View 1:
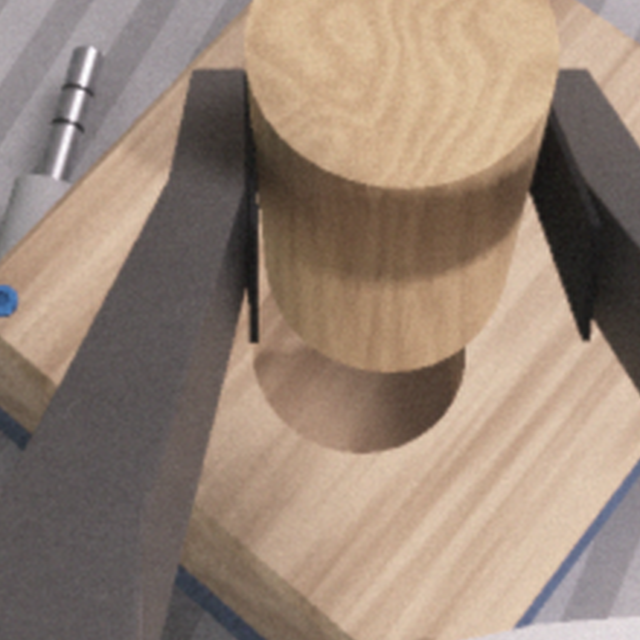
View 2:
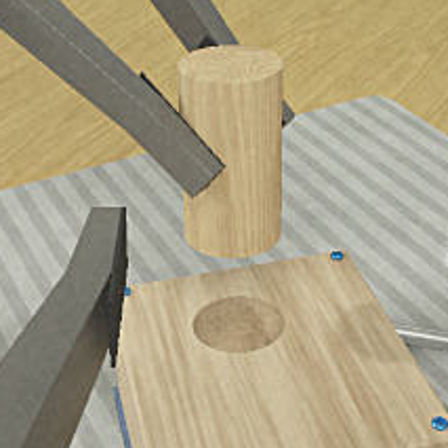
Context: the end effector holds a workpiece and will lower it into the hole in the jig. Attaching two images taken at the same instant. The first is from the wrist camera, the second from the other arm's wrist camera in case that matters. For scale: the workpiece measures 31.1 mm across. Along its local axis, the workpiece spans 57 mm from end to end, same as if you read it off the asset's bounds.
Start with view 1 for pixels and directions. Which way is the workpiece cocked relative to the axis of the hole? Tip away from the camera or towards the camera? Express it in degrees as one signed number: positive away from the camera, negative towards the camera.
1
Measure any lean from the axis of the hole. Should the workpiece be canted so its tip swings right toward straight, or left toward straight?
Left
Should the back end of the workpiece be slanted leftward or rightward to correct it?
It should be slanted rightward.
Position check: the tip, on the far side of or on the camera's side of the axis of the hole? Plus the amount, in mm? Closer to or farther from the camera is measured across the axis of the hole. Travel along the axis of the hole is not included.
far side, 0.4 mm
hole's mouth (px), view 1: (358, 347)
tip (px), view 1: (385, 254)
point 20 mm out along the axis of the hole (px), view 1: (366, 300)
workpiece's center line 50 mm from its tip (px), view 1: (398, 76)
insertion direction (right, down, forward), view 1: [0.01, 0.47, 0.89]
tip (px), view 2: (232, 232)
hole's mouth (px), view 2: (238, 323)
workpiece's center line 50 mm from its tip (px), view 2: (230, 86)
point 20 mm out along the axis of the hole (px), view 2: (236, 274)
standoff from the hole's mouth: 37.1 mm
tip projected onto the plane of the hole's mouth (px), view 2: (236, 325)
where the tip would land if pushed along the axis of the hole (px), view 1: (369, 346)
